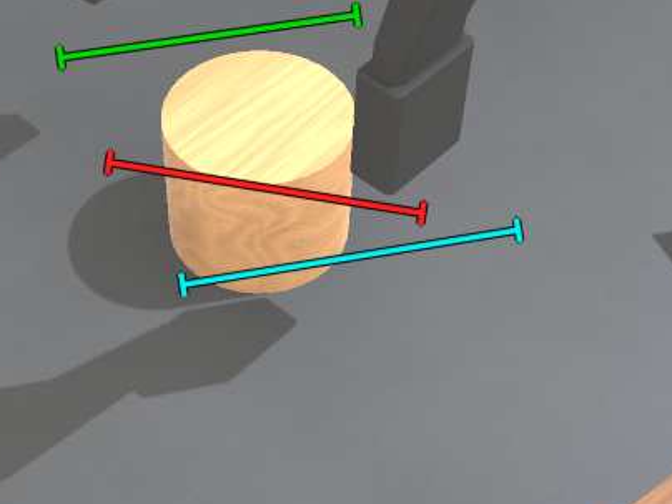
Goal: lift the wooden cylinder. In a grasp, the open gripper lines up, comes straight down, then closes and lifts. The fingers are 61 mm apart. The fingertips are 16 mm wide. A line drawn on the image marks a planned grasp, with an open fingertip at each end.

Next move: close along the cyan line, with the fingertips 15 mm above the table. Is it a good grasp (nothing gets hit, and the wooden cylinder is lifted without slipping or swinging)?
No
